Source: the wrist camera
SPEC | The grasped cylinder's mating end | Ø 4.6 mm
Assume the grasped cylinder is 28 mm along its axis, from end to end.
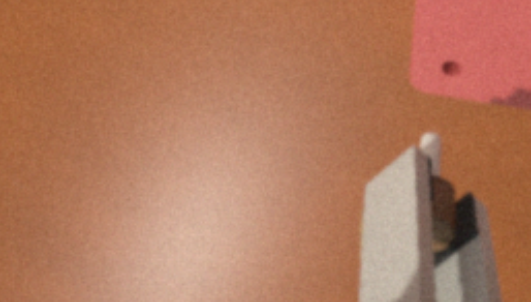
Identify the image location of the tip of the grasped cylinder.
(431, 140)

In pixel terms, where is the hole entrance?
(451, 68)

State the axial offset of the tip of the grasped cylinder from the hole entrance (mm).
27

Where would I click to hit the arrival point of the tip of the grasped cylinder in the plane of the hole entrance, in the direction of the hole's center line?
(446, 65)

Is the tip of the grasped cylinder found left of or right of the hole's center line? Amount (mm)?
1 mm left

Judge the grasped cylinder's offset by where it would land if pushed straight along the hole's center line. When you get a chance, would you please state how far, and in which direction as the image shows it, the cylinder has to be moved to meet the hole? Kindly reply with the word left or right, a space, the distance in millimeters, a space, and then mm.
right 1 mm

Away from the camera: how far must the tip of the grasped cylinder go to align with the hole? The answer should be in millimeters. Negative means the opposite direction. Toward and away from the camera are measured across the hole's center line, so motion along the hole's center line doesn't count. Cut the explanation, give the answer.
1

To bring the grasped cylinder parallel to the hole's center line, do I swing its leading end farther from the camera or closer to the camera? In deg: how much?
Unclear from this view: probably between 22° closer and 13° farther. A closer look or another angle would help.
